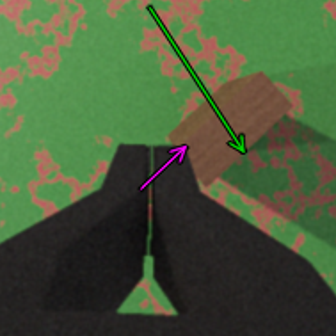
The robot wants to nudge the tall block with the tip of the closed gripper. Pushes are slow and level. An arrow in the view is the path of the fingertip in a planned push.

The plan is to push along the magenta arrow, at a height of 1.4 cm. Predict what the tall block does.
It slides along with almost no turn.
